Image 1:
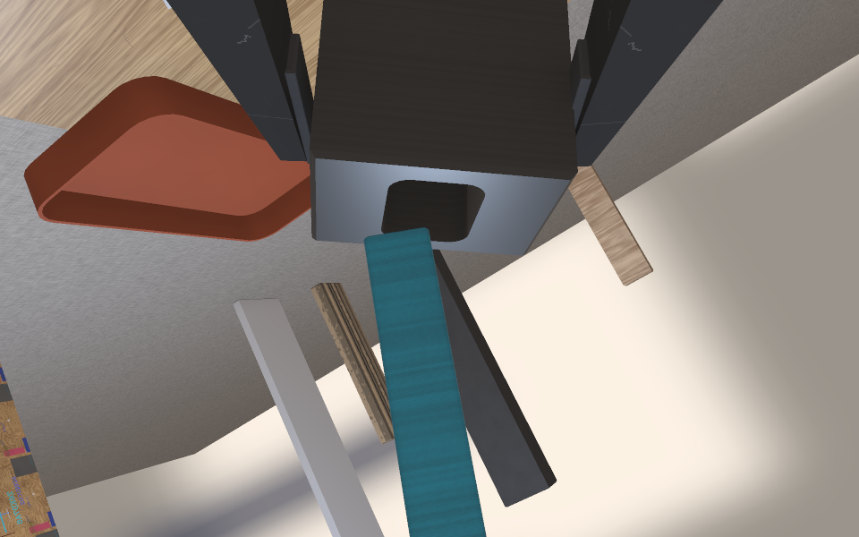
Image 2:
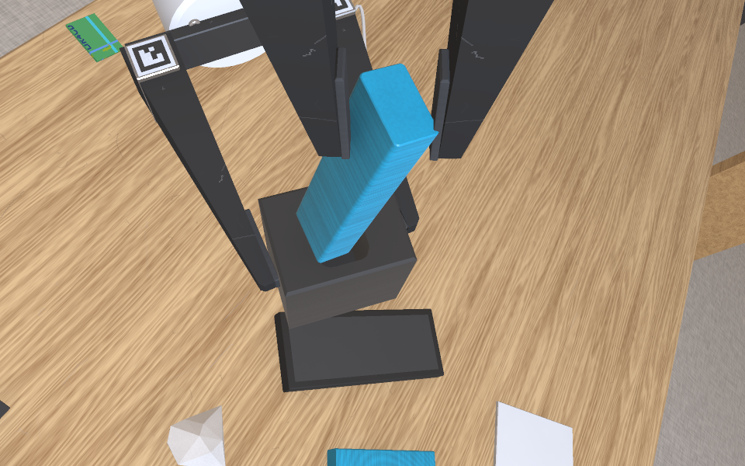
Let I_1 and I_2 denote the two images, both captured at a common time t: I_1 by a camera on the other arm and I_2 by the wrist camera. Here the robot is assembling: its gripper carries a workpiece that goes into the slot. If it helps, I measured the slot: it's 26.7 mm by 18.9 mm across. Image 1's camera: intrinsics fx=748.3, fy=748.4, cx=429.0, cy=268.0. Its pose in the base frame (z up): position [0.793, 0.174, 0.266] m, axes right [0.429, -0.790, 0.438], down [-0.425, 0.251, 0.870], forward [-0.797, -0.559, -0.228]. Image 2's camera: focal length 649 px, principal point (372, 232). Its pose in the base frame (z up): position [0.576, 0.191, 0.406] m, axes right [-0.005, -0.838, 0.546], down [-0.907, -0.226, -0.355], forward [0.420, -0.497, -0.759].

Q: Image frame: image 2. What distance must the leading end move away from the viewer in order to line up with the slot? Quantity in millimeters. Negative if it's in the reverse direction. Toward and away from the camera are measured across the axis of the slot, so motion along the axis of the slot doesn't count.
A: +4
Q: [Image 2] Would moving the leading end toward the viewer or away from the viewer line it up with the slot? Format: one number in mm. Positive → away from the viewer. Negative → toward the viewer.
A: +4
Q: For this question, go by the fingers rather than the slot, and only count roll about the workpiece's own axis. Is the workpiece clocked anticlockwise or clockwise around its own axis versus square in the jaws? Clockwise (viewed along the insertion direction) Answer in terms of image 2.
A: anticlockwise
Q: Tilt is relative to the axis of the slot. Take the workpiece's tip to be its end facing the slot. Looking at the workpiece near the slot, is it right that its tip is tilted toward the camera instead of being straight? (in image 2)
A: Yes
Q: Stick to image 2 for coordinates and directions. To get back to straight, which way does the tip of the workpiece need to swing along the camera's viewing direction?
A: Away from the camera
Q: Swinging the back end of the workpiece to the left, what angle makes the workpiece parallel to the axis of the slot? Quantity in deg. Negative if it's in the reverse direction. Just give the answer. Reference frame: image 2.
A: +10.7
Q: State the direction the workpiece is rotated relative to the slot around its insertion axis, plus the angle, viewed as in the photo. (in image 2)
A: counterclockwise, 8.0°
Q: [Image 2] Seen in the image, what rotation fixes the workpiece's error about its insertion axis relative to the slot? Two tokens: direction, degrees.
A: clockwise 8.0
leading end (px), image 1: (397, 250)
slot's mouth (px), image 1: (430, 213)
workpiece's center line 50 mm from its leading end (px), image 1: (441, 506)
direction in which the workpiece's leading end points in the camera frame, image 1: [-0.17, -0.93, 0.34]
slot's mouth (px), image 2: (336, 229)
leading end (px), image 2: (322, 232)
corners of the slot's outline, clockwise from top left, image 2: (301, 202), (351, 190), (372, 256), (321, 270)
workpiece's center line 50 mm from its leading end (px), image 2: (361, 167)
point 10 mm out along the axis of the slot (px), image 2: (338, 219)
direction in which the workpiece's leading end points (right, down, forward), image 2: [-0.28, 0.36, 0.89]
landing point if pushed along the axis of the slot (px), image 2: (322, 239)
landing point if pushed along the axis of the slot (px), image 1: (399, 216)
